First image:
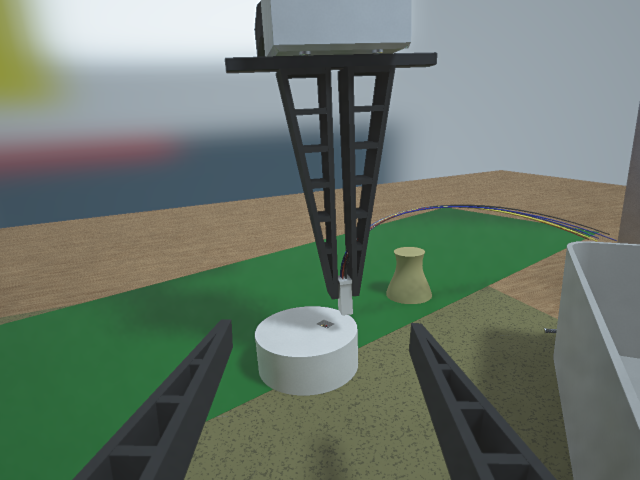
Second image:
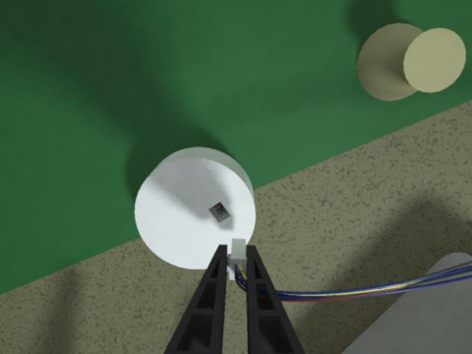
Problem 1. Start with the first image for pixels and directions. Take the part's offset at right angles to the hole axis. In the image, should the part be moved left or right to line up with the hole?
Left
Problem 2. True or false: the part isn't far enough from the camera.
True
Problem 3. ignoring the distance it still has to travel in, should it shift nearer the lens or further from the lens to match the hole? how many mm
further from the lens, 10 mm
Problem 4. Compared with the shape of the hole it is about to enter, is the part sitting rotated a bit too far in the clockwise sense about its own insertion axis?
Yes
